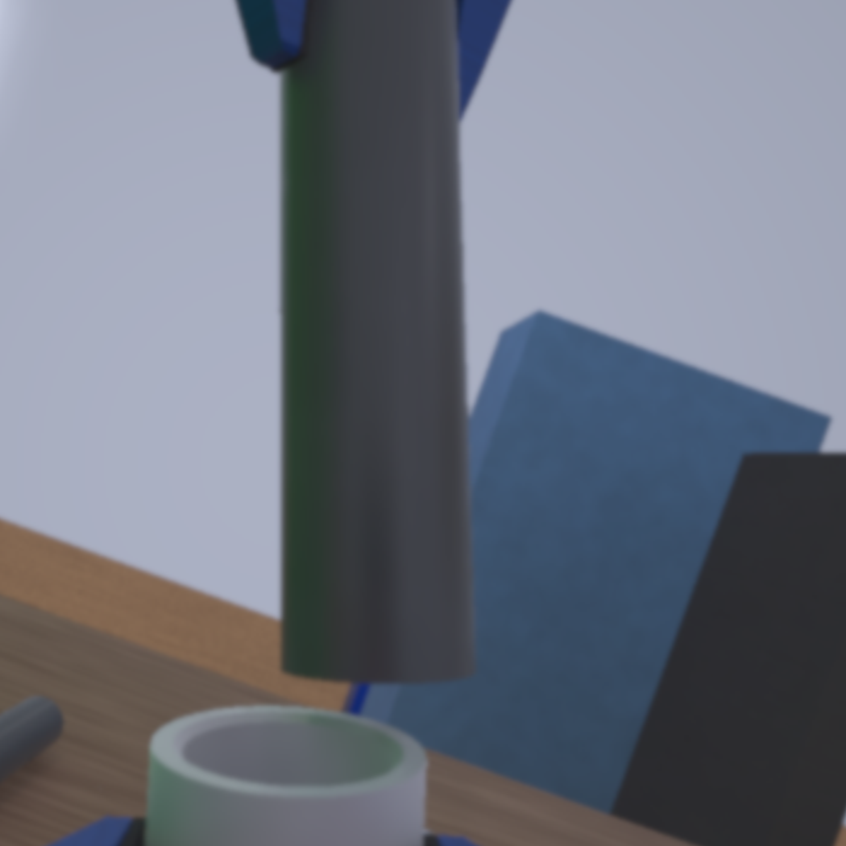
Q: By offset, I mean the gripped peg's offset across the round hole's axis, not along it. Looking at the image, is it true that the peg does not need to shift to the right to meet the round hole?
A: Yes

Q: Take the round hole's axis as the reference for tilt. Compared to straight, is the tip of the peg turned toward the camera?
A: Yes

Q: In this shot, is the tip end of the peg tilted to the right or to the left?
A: It's tilted to the right.

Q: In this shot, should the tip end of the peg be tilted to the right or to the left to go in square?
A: It should be tilted to the left.

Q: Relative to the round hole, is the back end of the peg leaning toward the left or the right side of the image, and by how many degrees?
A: Toward the left side, 3 degrees

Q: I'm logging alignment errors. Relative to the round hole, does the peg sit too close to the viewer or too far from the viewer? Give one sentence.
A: It sits too far from the viewer.
